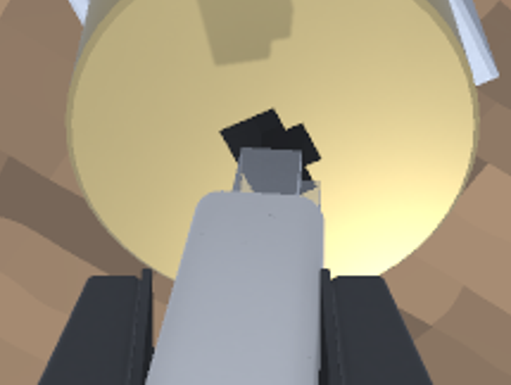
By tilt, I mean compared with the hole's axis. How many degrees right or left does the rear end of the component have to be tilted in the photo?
6° right.
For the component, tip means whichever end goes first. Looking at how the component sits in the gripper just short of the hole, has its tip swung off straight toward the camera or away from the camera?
Its tip has swung 11° away from the camera.
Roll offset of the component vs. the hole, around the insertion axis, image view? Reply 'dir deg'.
cw 26
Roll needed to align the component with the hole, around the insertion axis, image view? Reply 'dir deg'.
ccw 26
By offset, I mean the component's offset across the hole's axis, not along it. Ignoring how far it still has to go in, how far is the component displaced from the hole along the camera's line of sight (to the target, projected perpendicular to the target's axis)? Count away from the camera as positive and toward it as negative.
-3 mm
